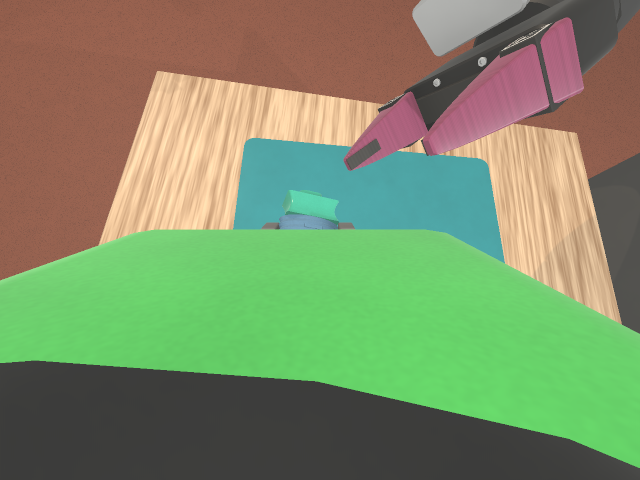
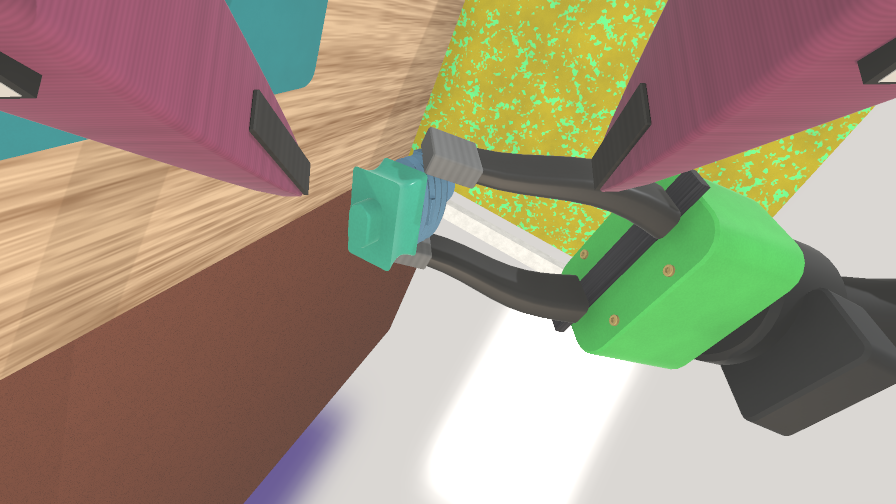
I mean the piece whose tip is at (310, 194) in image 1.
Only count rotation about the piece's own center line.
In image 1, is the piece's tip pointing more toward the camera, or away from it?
Away
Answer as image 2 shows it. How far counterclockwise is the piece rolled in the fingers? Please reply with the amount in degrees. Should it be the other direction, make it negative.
19
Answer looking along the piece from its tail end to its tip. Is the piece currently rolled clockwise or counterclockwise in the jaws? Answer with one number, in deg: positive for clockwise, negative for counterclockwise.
19
